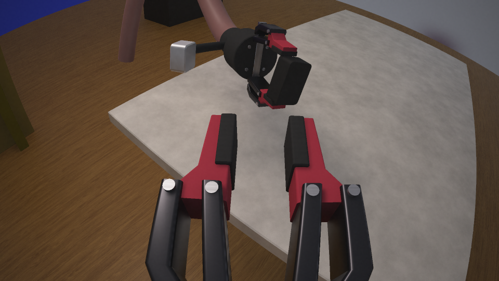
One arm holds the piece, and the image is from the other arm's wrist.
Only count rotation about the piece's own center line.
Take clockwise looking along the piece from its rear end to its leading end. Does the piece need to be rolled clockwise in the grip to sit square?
Yes
